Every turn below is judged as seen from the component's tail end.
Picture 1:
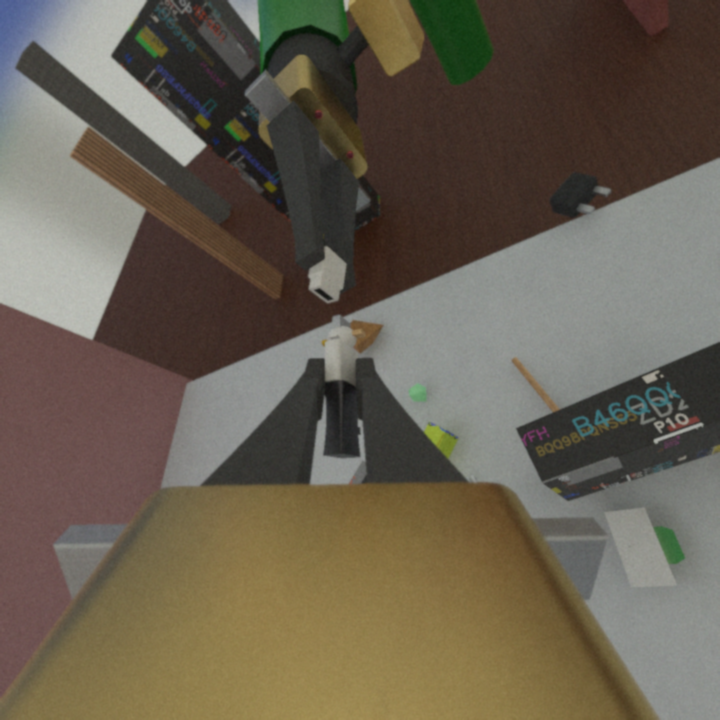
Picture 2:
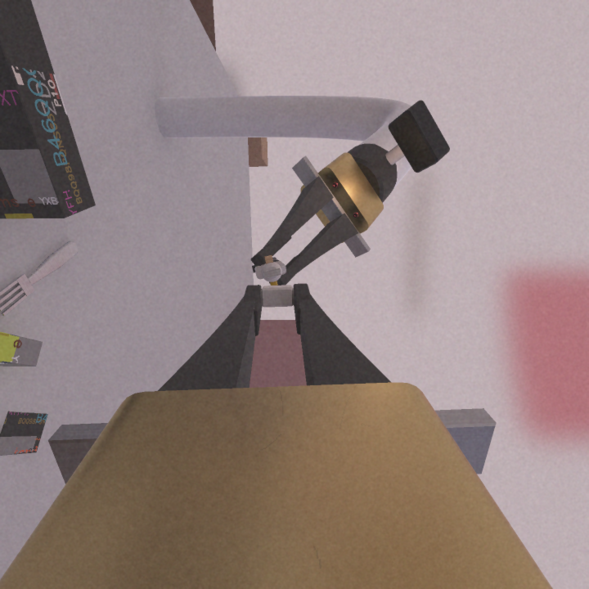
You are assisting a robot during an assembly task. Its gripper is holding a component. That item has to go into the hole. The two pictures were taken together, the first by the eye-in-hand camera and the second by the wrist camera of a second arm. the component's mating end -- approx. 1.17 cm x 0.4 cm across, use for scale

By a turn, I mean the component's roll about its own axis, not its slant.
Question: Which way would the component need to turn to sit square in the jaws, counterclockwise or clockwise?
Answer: clockwise
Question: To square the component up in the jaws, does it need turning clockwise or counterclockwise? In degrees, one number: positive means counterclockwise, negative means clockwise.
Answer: -27
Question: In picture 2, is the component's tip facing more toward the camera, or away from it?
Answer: toward
